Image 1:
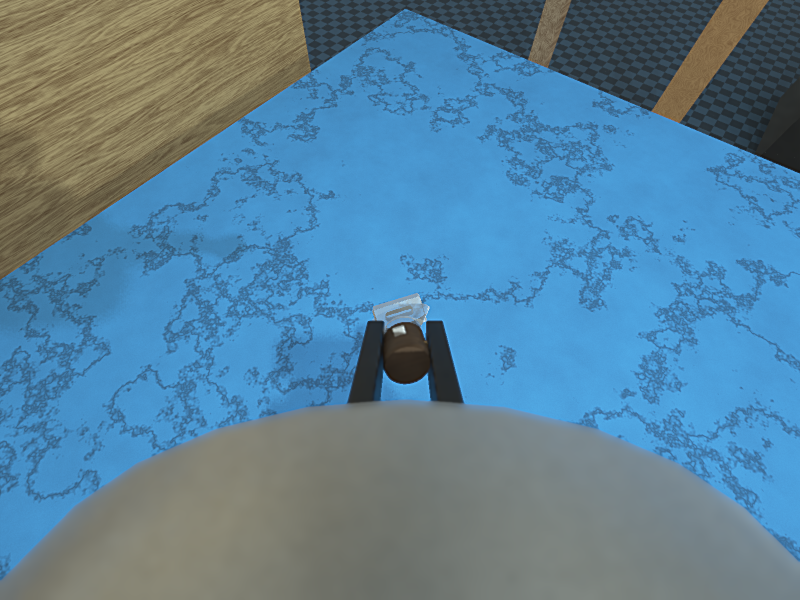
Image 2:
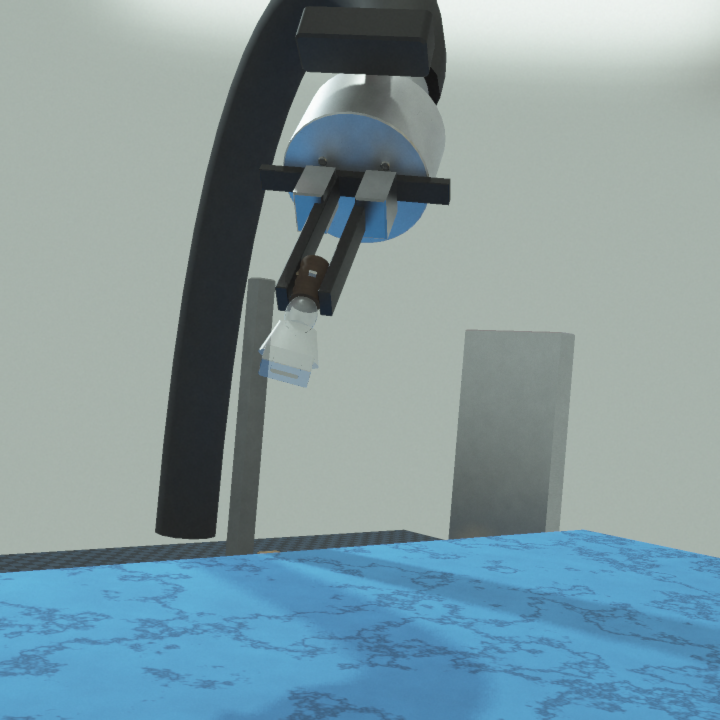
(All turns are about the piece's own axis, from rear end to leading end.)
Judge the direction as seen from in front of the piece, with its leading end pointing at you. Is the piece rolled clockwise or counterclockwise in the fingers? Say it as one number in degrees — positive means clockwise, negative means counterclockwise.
16
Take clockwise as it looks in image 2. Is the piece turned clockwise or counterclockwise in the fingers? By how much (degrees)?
Clockwise, 16 deg
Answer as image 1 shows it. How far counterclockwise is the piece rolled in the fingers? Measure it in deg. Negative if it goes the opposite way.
16
